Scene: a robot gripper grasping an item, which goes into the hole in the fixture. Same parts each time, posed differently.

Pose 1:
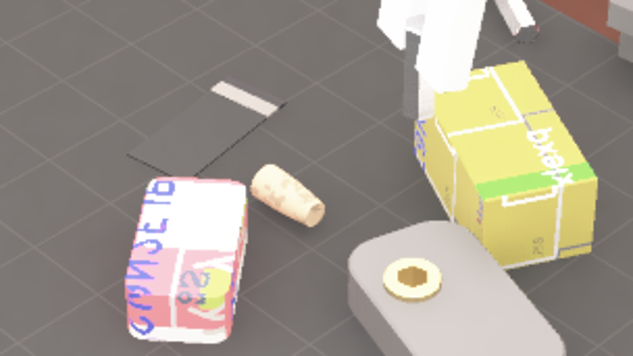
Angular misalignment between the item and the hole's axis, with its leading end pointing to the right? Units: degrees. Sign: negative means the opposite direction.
0.0
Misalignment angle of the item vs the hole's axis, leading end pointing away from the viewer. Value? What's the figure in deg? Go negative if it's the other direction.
0.0
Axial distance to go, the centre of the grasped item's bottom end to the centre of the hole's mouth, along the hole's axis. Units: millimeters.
61 mm

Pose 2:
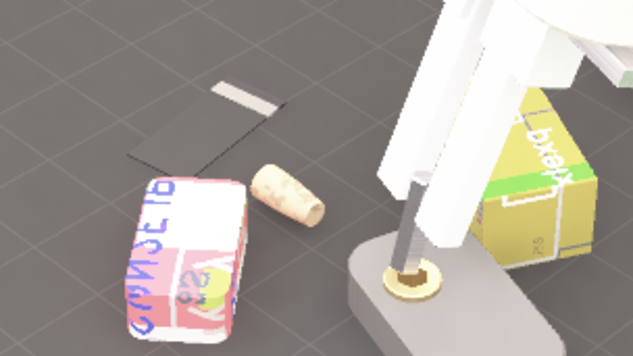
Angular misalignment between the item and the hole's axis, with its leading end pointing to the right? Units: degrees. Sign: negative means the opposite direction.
-10.9
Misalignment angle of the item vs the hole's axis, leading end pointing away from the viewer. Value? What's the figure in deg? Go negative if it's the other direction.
-13.6
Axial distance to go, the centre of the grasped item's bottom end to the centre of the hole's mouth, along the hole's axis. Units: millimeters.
1 mm
